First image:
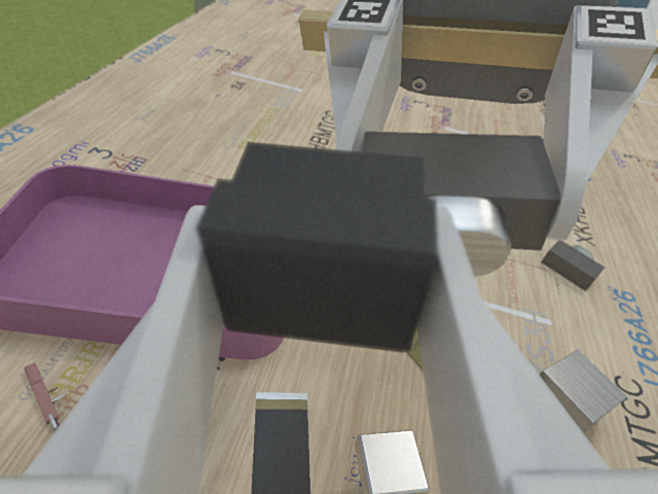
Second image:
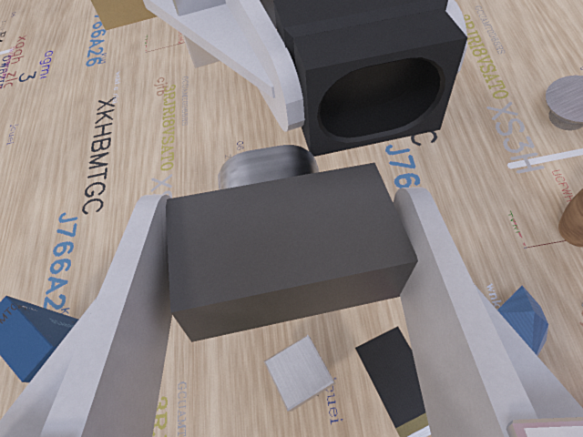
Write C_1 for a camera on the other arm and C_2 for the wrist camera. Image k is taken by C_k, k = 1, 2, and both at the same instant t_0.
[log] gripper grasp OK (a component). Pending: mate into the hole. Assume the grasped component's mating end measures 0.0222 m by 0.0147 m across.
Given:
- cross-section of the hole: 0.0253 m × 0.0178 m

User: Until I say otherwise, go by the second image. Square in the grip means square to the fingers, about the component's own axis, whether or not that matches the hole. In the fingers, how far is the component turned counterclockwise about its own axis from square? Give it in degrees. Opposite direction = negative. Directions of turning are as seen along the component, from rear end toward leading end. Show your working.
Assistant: Across its leading end, its midline runs from (220, 177) to (312, 161)
Square in the fingers, that would run from (220, 177) to (312, 162)
So it's rolled about 0°
Answer: 0

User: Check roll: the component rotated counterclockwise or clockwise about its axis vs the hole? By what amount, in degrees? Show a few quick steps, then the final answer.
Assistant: Across its leading end, its midline runs from (220, 177) to (312, 161)
Matched to the hole, that would run from (221, 179) to (312, 159)
So it's rolled about 4° clockwise
Answer: 4 degrees clockwise

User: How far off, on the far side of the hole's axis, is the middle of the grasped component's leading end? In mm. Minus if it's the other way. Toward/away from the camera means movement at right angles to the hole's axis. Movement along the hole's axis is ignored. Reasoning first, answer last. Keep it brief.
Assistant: The second image: leading end at (266, 169), hole at (381, 103)
The first image: leading end at (454, 254), hole at (333, 199)
Let g be the gap along the axis, d the offset away from the second image's camera, and s the offset to the right in the second image
s ≈ -27.4 mm
In the second image it looks 0.2 mm out along the axis: 0.72 g + 0.68 d + 0.15 s = 0.2
In the first image it looks -6.5 mm out along the axis: 0.68 g - 0.73 d + 0.08 s = -6.5
Solving: g = 0.2 mm, d = 6.1 mm
Answer: 6.1
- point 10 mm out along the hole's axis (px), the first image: (339, 166)
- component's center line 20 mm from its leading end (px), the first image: (449, 190)
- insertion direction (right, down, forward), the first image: [-0.13, 0.73, -0.67]
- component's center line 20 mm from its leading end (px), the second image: (285, 245)
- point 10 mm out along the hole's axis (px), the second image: (398, 137)
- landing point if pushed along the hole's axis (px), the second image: (266, 169)
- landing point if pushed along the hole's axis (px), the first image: (454, 255)
